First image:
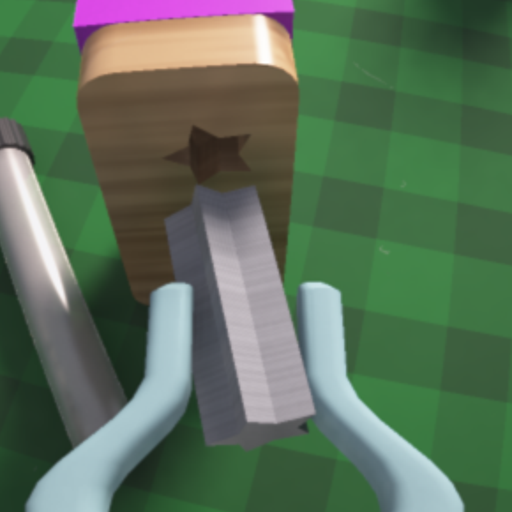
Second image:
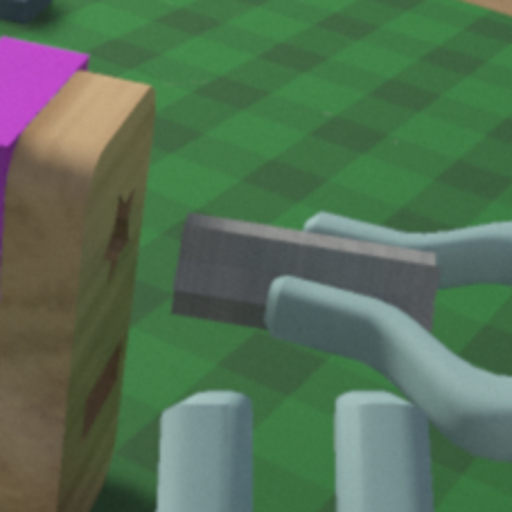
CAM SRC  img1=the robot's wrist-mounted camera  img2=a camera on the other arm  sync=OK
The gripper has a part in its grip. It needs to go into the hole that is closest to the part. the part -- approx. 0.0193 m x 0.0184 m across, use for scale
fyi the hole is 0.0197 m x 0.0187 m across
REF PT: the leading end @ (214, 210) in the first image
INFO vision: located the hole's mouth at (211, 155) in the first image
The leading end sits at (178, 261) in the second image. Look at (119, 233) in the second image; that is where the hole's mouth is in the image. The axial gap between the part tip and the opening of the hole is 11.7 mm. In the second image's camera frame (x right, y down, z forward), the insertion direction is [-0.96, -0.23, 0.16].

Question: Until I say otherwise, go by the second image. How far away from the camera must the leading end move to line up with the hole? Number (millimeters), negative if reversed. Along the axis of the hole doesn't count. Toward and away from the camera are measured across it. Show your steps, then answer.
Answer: The second image: leading end at (178, 261), hole at (119, 233)
The first image: leading end at (214, 210), hole at (211, 155)
Let g be the gap along the axis, d the offset away from the second image's camera, and s the offset downward in the second image
s ≈ 2.5 mm
In the second image it looks 11.8 mm out along the axis: 0.98 g + 0.21 d = 11.8
In the first image it looks 0.1 mm across the axis (right is positive): 0.87 d - 0.5 s = 0.1
Solving: g = 11.7 mm, d = 1.6 mm
Answer: -1.6

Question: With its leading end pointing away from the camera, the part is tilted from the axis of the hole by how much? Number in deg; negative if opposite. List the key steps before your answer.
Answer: If it were straight, the part would be seen about 80° from end-on
It's seen about 88° from end-on
Its rear end leans 88 - 80 = 8° away from the camera, so its leading end points toward the camera
Answer: -8
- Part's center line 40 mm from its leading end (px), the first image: (257, 398)
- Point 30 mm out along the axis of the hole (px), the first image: (217, 283)
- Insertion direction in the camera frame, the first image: [-0.02, -0.84, 0.55]
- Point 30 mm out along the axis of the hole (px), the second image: (277, 270)
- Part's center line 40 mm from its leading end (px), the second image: (394, 297)
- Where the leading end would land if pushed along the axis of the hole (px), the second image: (118, 246)
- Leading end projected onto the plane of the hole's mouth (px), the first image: (212, 164)

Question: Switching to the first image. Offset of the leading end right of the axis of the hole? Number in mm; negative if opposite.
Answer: +0.1

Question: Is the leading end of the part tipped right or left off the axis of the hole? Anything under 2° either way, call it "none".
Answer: Left

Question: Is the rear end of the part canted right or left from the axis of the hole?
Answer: Right
